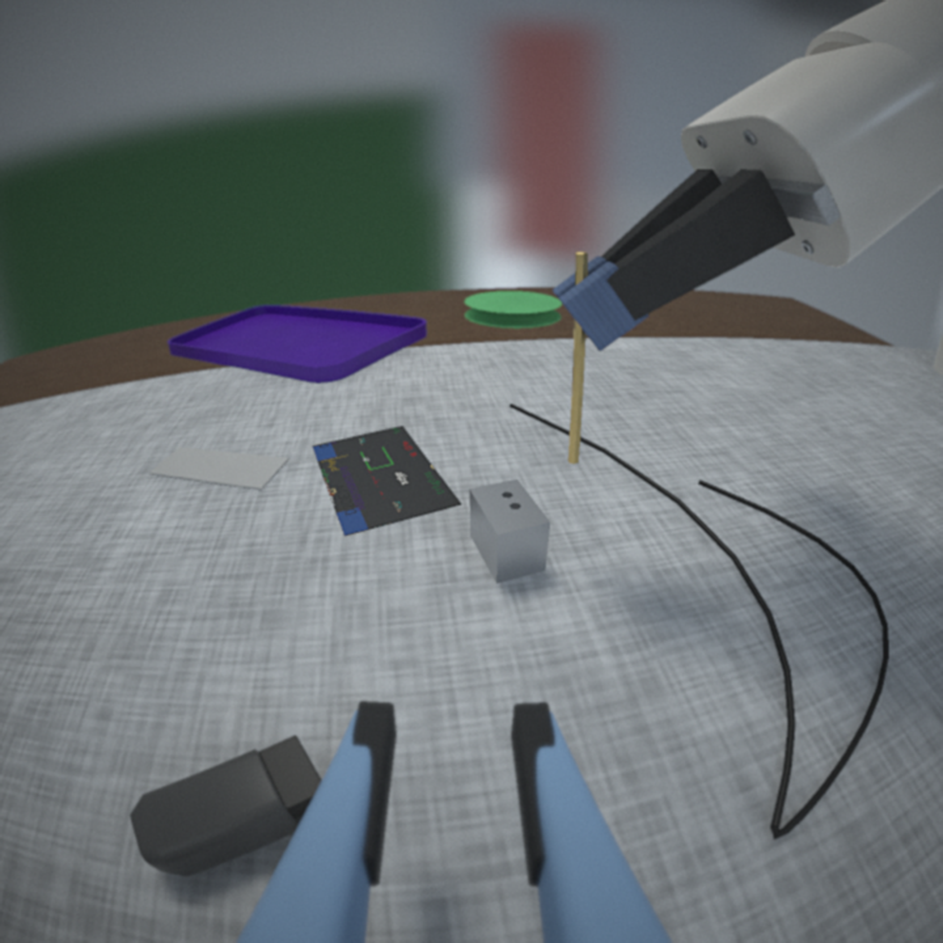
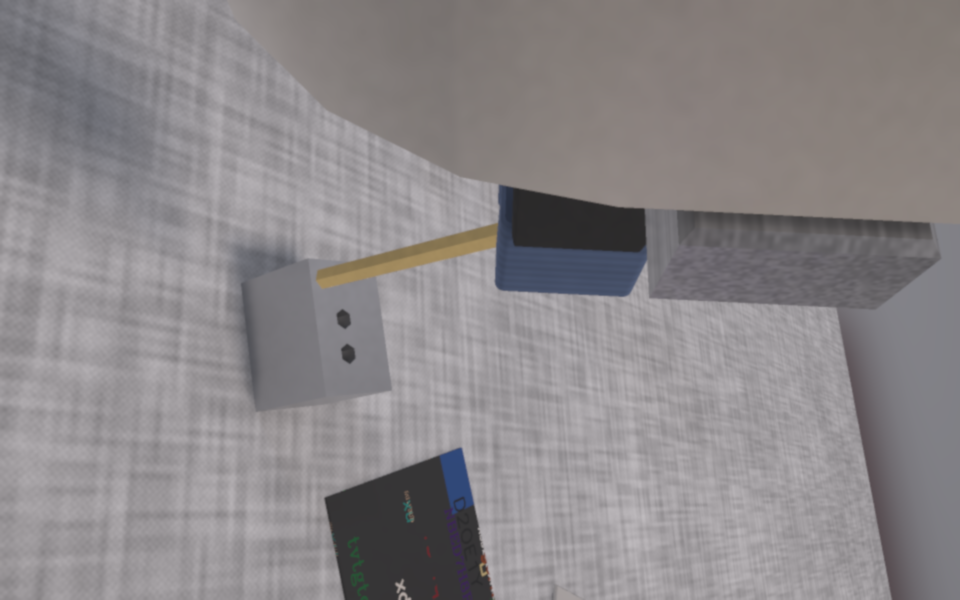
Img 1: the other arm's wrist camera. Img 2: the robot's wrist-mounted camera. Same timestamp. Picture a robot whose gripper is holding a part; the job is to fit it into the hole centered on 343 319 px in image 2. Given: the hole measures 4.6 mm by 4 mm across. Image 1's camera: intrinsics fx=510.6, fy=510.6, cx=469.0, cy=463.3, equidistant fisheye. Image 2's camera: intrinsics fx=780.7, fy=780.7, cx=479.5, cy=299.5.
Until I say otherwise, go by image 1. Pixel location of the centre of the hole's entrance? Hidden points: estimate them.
(515, 506)

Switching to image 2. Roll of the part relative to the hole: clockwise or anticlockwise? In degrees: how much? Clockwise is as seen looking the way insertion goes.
clockwise, 18°

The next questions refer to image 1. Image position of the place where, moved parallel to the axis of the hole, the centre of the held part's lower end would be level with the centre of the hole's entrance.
(569, 500)

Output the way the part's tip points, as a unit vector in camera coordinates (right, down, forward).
[0.03, 0.88, 0.47]

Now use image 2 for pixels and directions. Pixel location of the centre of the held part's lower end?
(322, 278)

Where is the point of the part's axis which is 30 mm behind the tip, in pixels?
(446, 247)

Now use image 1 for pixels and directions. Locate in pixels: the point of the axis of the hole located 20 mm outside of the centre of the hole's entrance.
(517, 459)

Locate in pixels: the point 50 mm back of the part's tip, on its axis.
(580, 323)

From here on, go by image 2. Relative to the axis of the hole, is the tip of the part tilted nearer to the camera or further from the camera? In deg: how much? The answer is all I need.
further, 1°

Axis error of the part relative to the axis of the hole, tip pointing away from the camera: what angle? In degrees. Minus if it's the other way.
1

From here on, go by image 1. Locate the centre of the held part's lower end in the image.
(573, 462)

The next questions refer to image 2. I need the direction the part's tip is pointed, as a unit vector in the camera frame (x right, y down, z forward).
[-0.79, 0.15, 0.59]

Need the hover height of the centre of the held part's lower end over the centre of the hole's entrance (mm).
17.0 mm

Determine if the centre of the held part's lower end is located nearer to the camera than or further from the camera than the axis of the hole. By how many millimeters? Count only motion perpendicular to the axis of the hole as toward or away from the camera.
nearer, 18.7 mm

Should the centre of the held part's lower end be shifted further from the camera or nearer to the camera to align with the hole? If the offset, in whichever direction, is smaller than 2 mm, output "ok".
further

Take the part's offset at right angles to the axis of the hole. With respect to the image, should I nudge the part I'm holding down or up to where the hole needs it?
down

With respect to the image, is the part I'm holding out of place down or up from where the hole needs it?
up

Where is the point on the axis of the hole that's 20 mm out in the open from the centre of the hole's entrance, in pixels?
(410, 299)

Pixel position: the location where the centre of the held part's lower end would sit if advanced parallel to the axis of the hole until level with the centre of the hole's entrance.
(265, 298)

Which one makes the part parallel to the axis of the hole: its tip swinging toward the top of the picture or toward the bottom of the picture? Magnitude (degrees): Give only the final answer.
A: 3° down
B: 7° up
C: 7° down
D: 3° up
A
